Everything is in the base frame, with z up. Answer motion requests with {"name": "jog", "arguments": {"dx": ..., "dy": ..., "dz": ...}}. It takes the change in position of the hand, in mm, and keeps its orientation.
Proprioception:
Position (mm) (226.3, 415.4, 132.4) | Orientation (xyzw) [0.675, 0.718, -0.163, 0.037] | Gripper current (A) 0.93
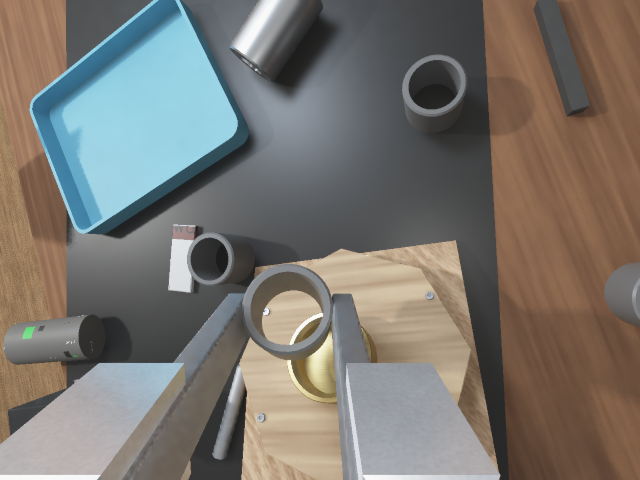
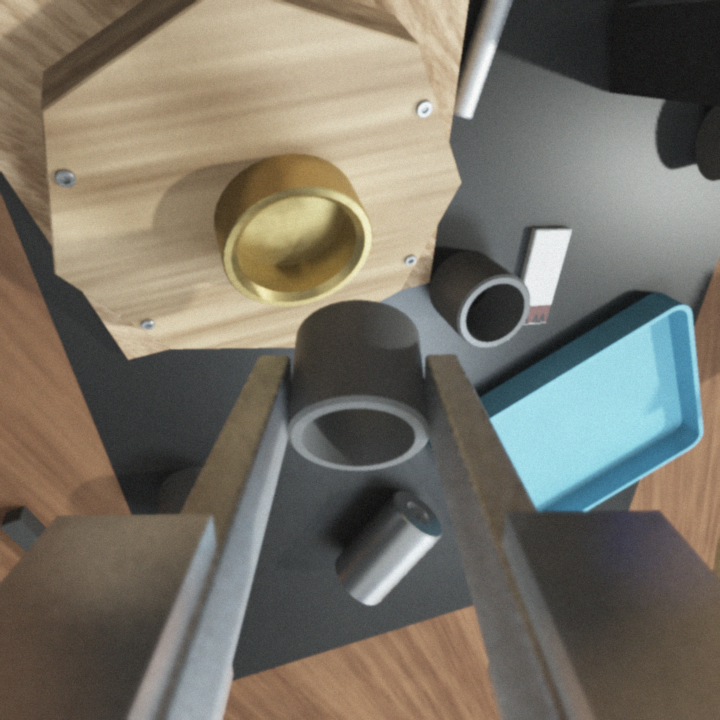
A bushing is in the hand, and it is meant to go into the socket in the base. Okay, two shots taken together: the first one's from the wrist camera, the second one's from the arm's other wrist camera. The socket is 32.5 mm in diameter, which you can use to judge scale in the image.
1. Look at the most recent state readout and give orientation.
[0.675, 0.718, -0.163, 0.037]
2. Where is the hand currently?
(226.3, 415.4, 132.4)
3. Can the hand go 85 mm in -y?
{"name": "jog", "arguments": {"dx": 0.0, "dy": -85.0, "dz": 0.0}}
